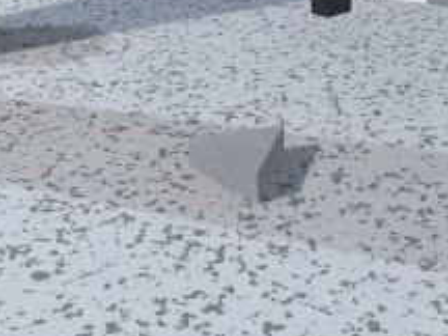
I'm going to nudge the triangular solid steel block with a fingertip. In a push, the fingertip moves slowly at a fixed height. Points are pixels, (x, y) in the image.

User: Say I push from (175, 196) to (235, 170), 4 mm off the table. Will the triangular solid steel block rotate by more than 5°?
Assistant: No
